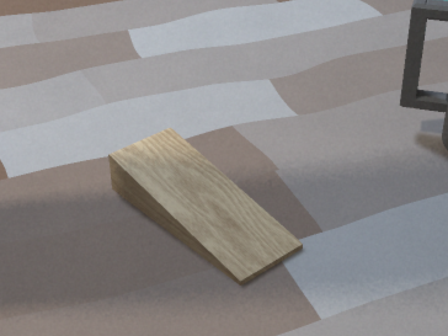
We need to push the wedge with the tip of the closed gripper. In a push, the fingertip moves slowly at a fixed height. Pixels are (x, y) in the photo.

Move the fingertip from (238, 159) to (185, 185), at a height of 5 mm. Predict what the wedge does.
It slides, and turns counterclockwise by about 20° (seen from above).
